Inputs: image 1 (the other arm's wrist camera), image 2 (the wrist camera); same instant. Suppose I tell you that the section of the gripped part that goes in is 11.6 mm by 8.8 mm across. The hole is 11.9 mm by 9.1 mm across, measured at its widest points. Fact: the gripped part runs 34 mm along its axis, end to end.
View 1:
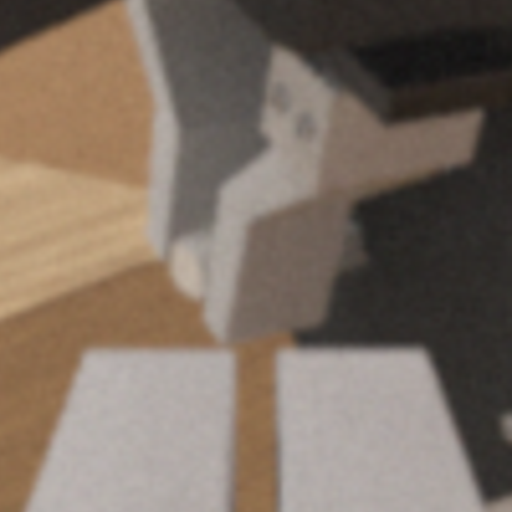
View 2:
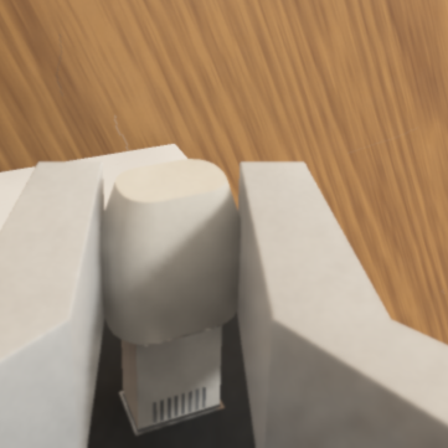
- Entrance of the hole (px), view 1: (347, 236)
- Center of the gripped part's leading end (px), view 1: (346, 236)
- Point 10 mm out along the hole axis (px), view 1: (301, 245)
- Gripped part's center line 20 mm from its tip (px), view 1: (254, 256)
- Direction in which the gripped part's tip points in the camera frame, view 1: [0.88, -0.16, 0.44]
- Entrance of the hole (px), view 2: (171, 400)
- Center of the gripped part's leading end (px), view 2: (170, 399)
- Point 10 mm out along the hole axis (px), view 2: (171, 341)
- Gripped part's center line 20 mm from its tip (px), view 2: (170, 277)
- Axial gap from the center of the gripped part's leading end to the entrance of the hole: 0 mm
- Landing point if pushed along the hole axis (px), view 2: (170, 400)
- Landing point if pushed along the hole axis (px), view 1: (347, 236)
